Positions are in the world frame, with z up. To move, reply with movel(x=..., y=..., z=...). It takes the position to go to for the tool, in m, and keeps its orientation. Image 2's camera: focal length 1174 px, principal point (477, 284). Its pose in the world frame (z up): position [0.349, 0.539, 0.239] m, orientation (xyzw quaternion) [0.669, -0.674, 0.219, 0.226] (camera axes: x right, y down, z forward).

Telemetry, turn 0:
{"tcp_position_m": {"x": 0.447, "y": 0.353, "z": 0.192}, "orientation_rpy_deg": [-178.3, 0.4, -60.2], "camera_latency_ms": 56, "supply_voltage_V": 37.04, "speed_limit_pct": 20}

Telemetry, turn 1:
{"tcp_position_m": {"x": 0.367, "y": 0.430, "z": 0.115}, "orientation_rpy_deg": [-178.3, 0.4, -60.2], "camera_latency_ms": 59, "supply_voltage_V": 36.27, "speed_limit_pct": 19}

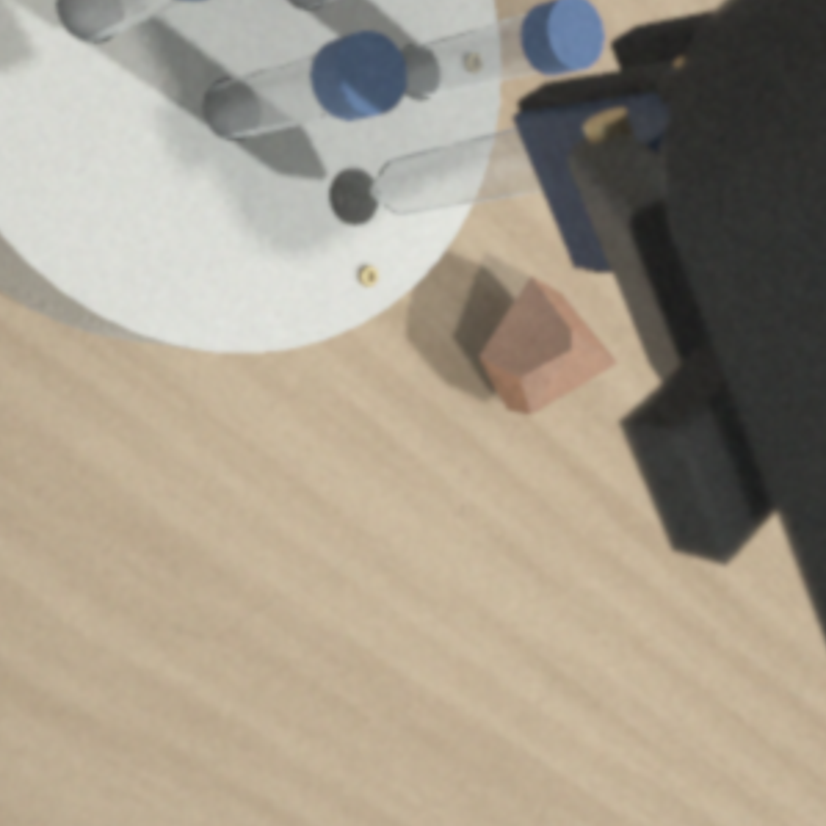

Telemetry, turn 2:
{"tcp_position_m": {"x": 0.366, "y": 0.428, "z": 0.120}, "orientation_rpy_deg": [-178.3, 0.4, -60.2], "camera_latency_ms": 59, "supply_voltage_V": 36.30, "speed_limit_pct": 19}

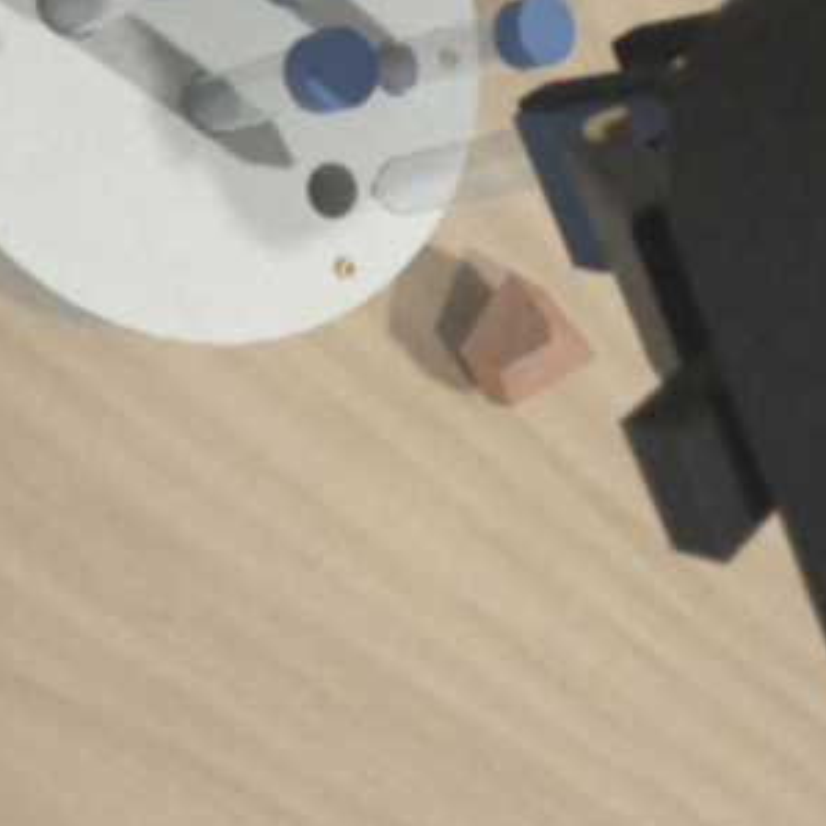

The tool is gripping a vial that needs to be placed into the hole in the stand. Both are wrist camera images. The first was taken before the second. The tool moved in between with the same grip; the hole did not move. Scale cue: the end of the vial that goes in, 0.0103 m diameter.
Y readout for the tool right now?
0.428

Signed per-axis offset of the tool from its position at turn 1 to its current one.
{"x": -0.001, "y": -0.002, "z": 0.005}
